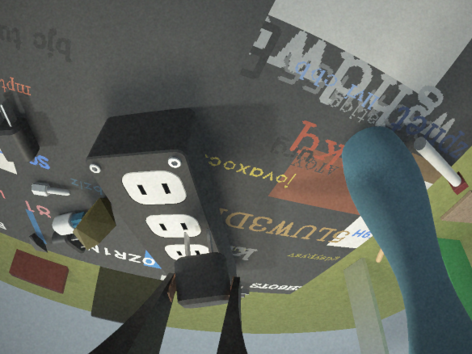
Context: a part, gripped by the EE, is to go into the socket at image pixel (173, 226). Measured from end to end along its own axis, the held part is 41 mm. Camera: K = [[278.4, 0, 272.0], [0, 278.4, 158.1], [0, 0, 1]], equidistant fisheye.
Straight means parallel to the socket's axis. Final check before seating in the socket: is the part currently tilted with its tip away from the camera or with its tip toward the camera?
It is tilted with its tip 3.8° toward the camera.

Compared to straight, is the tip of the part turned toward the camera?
Yes

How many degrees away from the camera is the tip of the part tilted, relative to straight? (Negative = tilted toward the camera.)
-3.8°

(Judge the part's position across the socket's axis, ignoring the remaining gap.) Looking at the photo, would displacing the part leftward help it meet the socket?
Yes

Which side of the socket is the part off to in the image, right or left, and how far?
Right, 13.7 mm

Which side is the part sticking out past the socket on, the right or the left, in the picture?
right

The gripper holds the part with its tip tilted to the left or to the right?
The tip is tilted to the left.

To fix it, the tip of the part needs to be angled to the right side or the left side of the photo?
It needs to be angled to the right side.
